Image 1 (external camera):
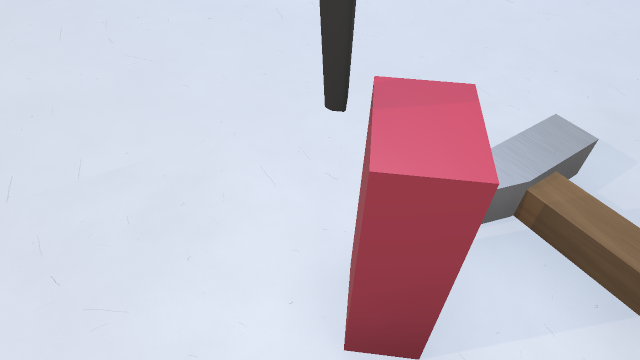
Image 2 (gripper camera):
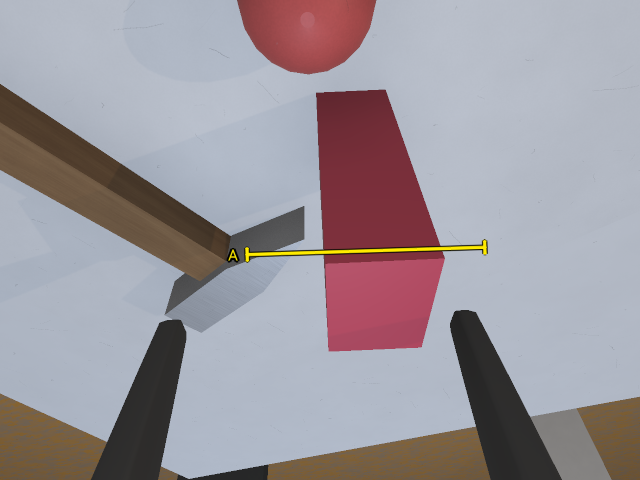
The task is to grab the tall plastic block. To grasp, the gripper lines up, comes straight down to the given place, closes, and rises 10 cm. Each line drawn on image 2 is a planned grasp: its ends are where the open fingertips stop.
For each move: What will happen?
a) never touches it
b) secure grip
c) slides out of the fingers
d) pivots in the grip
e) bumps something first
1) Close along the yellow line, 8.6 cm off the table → b
